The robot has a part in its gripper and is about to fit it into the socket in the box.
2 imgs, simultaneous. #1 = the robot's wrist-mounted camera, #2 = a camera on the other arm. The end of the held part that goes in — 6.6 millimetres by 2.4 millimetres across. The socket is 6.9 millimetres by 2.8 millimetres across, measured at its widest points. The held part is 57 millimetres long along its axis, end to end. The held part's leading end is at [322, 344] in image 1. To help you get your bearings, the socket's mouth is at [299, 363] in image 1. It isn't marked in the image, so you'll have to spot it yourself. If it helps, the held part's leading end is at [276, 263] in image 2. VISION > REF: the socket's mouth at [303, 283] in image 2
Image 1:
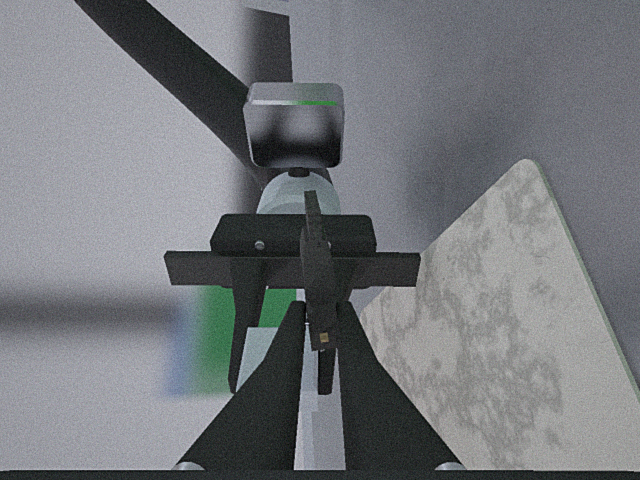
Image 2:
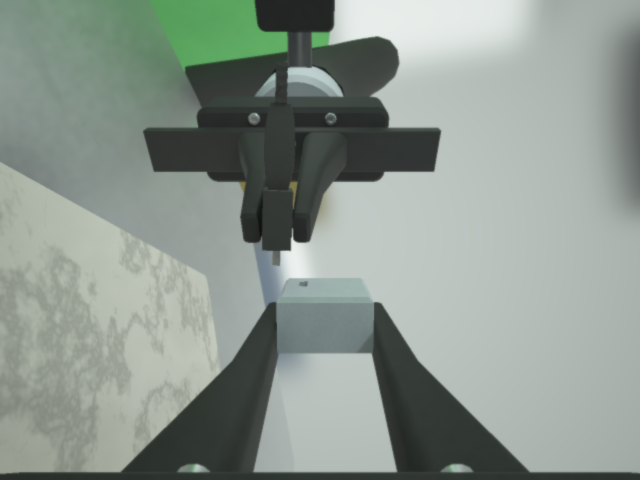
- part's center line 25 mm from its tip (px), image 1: [318, 290]
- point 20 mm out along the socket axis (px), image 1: [297, 328]
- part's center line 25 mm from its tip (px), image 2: [278, 181]
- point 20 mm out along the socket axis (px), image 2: [302, 221]
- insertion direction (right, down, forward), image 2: [0.00, 0.99, 0.13]
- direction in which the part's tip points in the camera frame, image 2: [-0.06, 0.98, 0.21]
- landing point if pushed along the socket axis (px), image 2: [276, 286]
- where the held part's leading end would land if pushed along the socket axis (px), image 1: [322, 355]

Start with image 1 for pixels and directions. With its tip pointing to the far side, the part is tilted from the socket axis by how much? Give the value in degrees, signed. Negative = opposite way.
-5

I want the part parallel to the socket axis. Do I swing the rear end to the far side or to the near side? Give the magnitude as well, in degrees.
5 deg to the near side

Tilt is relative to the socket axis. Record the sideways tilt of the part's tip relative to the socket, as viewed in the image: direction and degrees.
Right, 3°

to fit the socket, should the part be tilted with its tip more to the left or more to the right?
left

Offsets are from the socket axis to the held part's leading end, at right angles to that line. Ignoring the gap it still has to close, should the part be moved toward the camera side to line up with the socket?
Yes

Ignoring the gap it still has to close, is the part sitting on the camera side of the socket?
No

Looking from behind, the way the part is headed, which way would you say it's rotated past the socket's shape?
Counterclockwise.

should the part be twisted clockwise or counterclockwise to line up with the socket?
clockwise

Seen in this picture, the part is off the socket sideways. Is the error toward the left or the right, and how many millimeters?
Toward the right, 8.3 mm
